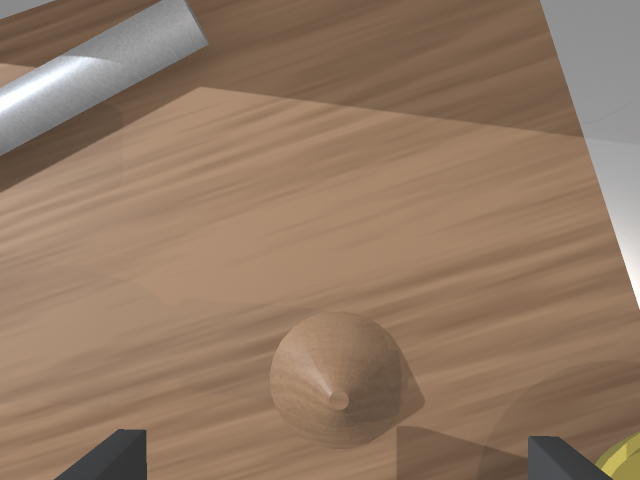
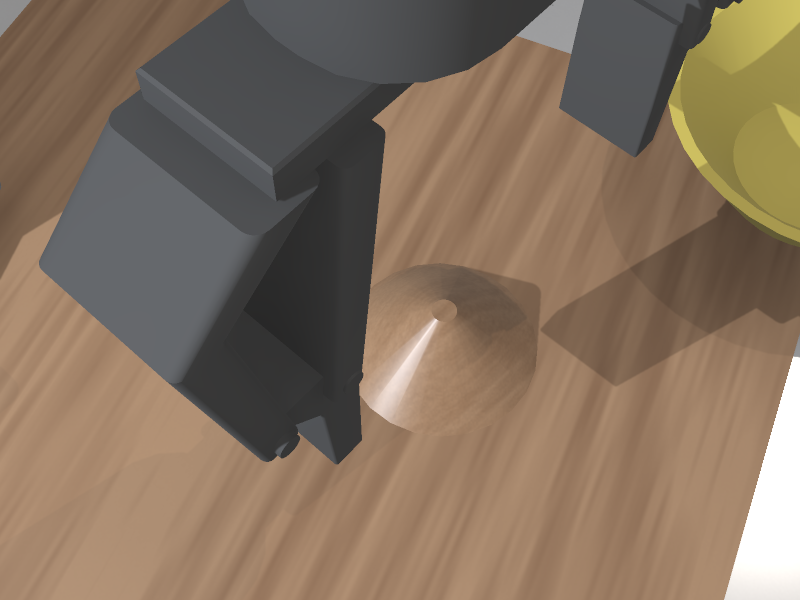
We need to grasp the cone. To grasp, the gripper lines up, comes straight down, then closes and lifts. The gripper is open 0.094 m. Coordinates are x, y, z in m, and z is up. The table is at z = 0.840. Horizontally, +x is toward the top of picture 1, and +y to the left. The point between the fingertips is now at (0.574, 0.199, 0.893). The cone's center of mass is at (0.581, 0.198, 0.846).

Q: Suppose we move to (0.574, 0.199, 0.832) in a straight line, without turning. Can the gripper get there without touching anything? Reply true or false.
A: false
